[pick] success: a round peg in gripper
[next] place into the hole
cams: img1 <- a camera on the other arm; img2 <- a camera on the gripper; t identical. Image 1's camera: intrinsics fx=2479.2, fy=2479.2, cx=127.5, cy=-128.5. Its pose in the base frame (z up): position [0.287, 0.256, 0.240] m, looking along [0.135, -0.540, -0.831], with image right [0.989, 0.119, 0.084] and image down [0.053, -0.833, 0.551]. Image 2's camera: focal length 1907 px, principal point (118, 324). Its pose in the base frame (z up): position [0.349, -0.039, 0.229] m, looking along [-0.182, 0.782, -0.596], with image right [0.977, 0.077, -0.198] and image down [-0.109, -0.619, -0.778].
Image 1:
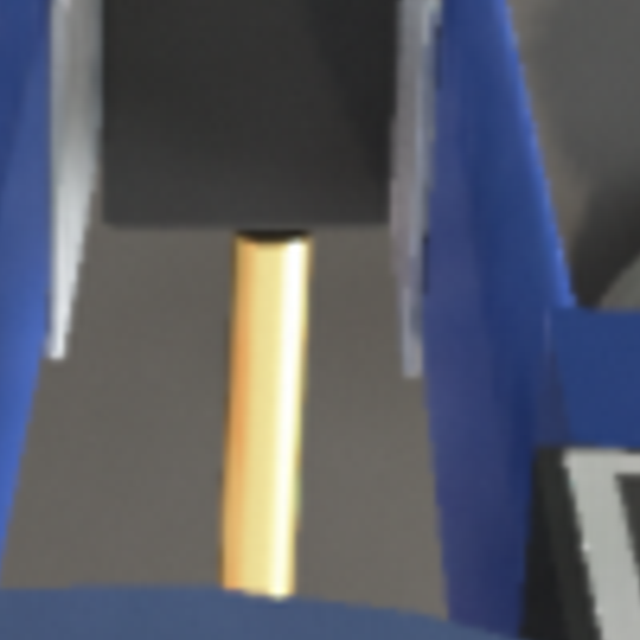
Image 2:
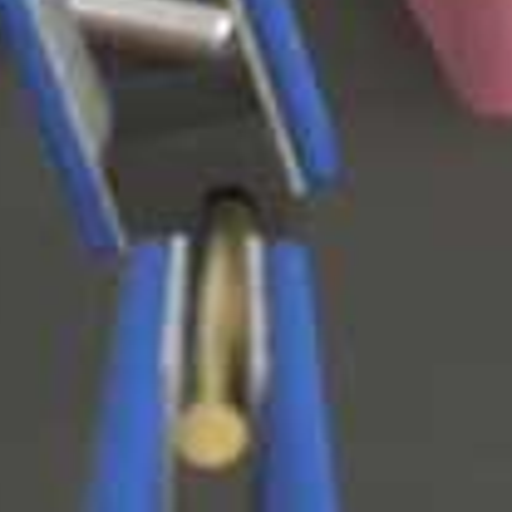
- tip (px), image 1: (271, 230)
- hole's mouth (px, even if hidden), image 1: (275, 181)
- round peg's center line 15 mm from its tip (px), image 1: (263, 417)
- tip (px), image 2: (227, 222)
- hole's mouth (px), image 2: (228, 210)
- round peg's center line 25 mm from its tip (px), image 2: (221, 293)
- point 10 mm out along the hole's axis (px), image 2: (227, 236)
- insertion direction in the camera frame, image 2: [0.07, -0.34, 0.94]
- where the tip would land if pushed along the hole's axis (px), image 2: (227, 212)
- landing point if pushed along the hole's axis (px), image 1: (273, 180)
